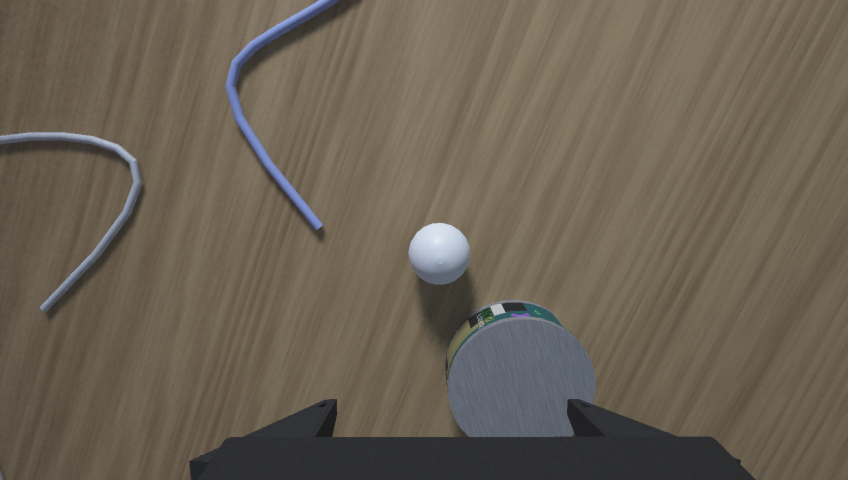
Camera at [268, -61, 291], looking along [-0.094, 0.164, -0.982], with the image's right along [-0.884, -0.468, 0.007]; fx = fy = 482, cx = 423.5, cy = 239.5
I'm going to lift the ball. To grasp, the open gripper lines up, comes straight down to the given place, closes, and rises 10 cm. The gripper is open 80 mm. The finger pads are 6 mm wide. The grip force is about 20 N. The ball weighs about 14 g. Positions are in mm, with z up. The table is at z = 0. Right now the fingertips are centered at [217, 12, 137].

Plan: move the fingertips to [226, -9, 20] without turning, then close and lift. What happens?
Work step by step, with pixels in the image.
Open fingertips: [373, 261] and [512, 262]
Their height above the table: 20 mm
Way in: clear.
The fingers overlap it by 16 mm from their tips.
Width at the pads: 34 mm
Once gripped, the pads press on it about 15° from head-on.
Weight: about 14 g
Center of mass: [439, 253], 4 mm horizontally from the middle of where it's gripped
The pads can hold that.
Answer: It's held firmly, and lifts cleanly.

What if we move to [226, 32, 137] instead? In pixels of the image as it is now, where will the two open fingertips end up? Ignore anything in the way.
[291, 441] and [518, 441]

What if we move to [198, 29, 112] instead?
[371, 428] and [567, 428]

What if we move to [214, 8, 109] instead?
[360, 365] and [558, 365]

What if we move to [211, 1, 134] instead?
[369, 384] and [597, 384]

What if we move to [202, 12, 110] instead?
[382, 387] and [579, 387]

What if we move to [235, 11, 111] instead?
[308, 350] and [509, 350]

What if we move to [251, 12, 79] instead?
[292, 308] and [466, 308]
